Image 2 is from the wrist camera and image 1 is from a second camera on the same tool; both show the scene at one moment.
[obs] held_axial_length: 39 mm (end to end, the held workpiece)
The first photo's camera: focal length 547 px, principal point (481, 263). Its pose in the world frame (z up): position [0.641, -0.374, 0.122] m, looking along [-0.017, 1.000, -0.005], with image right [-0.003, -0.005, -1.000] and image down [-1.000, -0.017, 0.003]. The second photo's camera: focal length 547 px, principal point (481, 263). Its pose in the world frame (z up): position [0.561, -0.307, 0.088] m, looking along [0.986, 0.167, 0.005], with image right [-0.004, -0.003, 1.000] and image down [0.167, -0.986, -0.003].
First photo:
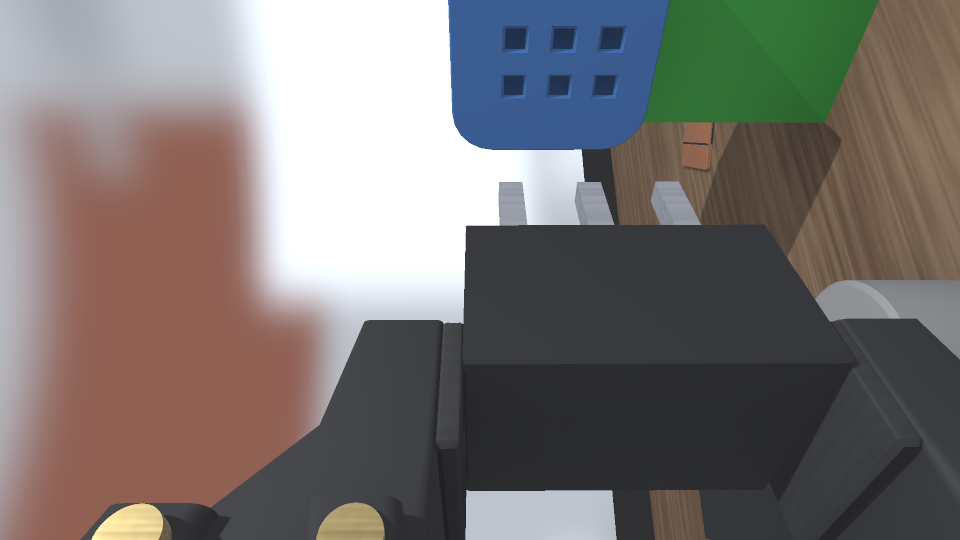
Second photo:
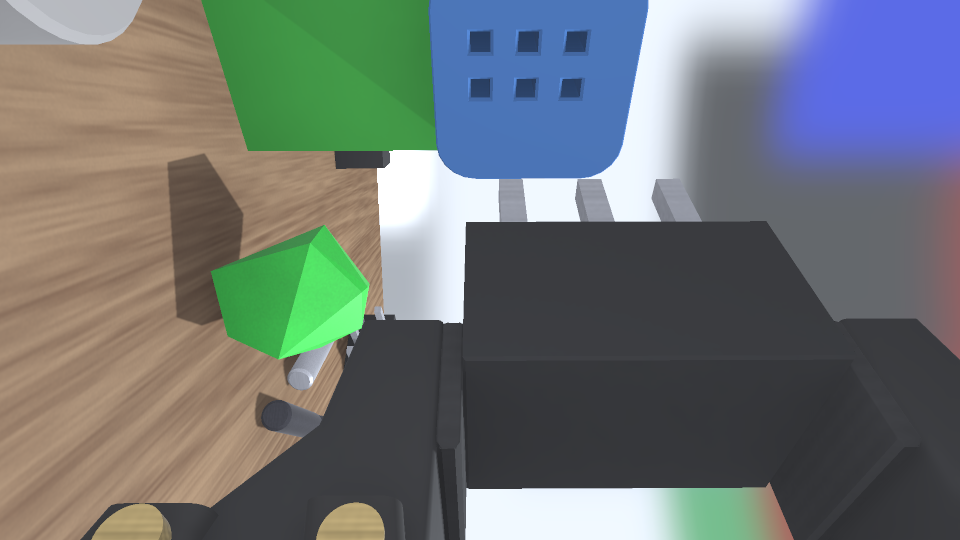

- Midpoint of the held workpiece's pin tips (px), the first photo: (582, 222)
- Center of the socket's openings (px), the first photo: (561, 63)
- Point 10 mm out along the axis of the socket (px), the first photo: (566, 79)
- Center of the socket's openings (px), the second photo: (527, 66)
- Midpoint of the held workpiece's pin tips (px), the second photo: (583, 220)
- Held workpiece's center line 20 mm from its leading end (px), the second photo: (604, 308)
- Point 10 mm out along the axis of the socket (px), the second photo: (530, 82)
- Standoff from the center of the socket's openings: 67.4 mm
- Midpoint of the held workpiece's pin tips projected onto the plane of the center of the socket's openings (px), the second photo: (544, 64)
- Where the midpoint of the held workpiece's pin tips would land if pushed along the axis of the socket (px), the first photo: (544, 66)
